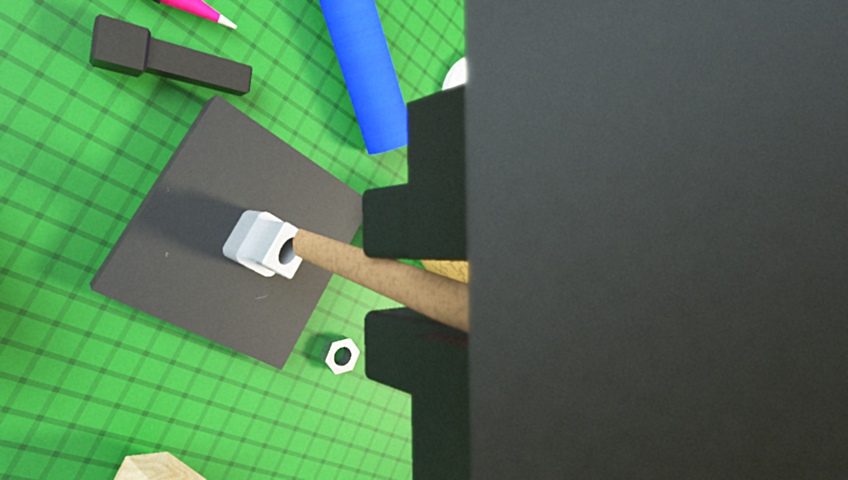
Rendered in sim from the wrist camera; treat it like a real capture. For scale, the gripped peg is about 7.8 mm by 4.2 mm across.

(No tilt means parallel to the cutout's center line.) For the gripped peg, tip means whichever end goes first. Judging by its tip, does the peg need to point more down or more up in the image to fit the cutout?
down
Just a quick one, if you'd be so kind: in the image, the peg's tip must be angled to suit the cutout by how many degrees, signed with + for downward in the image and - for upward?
+3°
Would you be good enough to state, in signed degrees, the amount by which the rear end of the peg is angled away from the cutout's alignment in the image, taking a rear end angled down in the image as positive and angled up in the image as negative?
+3°
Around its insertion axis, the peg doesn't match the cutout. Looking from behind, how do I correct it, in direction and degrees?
Clockwise by 30°
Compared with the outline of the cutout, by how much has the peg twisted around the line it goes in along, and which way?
Anticlockwise, 30°.
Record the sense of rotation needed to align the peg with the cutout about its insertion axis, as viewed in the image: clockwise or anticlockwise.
clockwise
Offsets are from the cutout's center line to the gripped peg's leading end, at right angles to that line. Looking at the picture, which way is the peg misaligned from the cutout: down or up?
Up
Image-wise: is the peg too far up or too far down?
Too far up
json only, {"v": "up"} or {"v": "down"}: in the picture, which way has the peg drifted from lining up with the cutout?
{"v": "up"}
